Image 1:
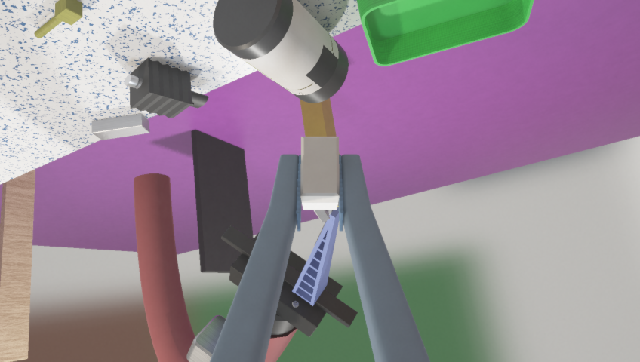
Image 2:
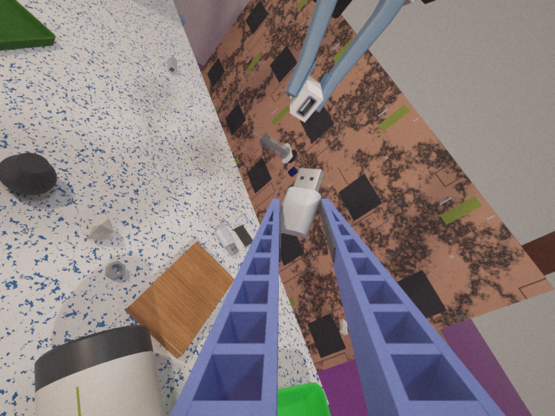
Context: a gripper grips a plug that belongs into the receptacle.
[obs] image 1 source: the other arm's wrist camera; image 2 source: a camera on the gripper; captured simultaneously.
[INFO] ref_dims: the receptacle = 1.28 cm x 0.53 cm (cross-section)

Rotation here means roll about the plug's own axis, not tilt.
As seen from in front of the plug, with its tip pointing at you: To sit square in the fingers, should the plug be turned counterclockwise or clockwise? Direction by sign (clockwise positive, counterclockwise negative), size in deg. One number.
-28
